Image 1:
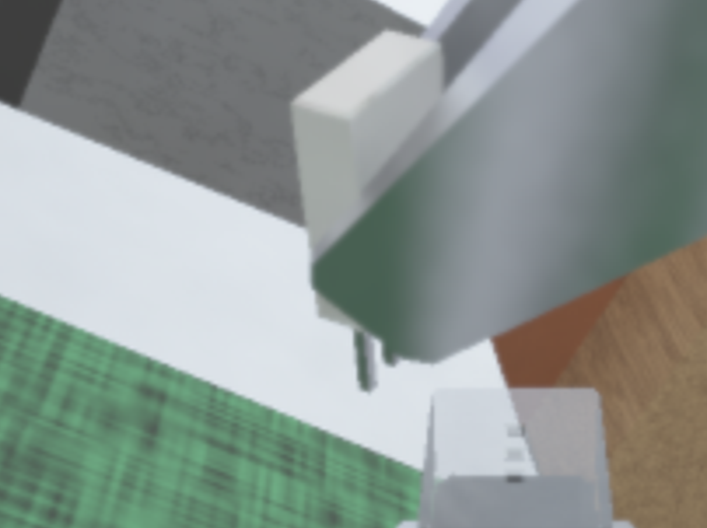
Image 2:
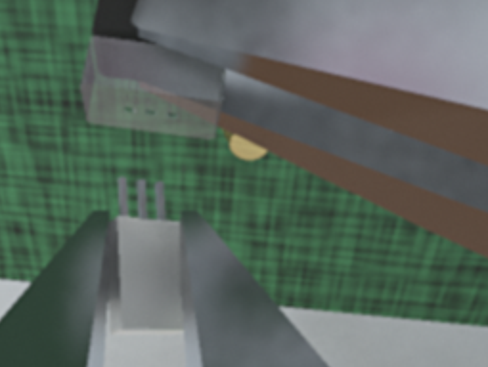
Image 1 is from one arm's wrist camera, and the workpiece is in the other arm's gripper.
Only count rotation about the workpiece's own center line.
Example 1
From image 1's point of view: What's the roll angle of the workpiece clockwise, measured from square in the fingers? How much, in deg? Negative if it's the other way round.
27
